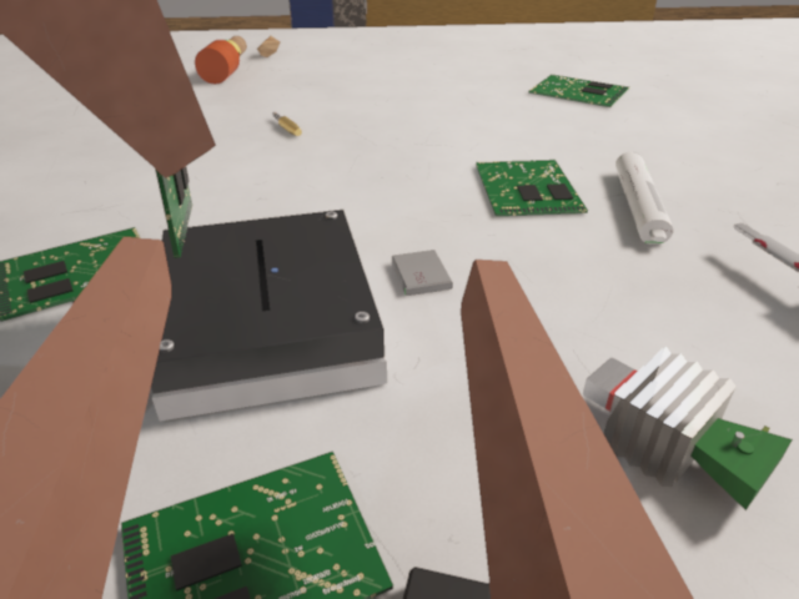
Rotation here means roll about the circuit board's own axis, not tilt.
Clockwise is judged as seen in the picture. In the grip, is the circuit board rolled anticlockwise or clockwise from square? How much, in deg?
clockwise, 25°

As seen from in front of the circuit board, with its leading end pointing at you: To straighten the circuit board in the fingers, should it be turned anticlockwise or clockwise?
clockwise

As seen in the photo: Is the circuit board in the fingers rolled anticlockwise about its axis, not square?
no
